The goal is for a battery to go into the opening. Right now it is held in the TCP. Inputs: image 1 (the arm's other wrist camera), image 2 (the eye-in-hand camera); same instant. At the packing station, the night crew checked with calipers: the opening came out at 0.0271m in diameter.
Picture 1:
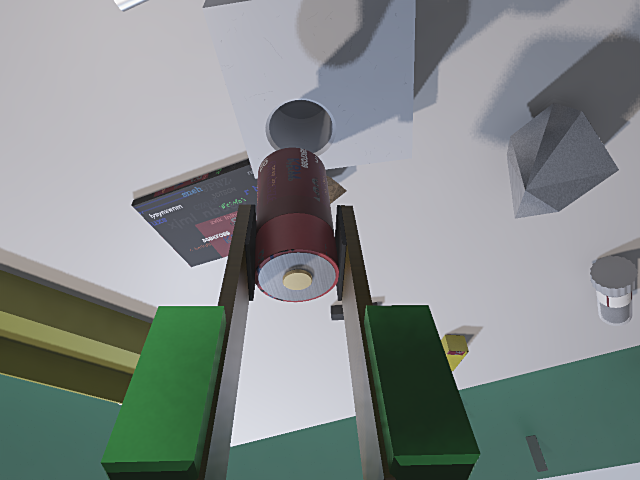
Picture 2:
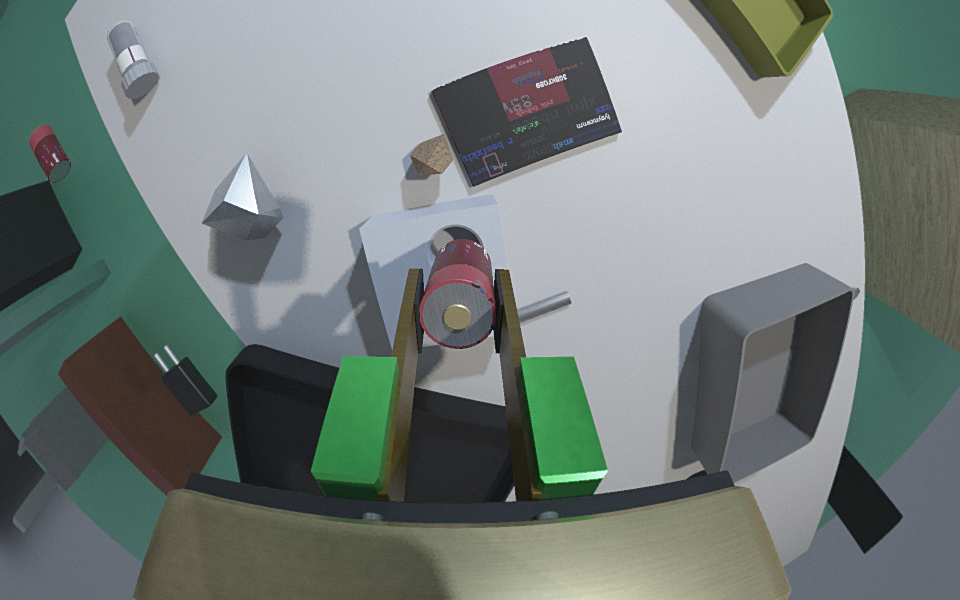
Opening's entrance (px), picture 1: (301, 130)
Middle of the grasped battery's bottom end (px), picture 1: (292, 175)
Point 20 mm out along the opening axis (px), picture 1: (301, 159)
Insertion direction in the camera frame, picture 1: [-0.03, -0.73, 0.69]
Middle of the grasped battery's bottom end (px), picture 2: (462, 266)
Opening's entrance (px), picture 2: (455, 252)
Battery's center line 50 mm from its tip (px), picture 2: (457, 316)
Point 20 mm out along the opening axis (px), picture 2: (455, 264)
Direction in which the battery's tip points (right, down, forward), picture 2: [-0.01, -0.41, 0.91]
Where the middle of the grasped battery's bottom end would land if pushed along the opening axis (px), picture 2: (462, 249)
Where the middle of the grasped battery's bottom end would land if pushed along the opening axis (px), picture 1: (292, 134)

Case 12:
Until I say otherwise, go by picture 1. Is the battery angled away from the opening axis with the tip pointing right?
No

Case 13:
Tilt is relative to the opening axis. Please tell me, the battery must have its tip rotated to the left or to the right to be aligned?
To the right.

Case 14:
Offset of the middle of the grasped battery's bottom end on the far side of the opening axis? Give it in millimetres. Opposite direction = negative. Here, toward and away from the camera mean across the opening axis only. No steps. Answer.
1.9

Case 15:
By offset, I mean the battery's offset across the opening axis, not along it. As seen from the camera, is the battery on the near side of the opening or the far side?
far

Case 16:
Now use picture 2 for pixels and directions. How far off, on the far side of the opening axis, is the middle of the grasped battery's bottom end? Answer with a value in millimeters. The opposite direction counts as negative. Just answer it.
-1.9

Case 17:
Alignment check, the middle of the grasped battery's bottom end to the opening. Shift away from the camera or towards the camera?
Away

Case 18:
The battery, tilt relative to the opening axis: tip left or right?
Right

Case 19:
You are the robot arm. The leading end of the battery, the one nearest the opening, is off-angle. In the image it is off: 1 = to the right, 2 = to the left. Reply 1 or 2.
1

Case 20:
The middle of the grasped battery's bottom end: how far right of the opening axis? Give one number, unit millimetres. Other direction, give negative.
3.5

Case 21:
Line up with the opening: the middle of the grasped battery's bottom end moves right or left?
Left
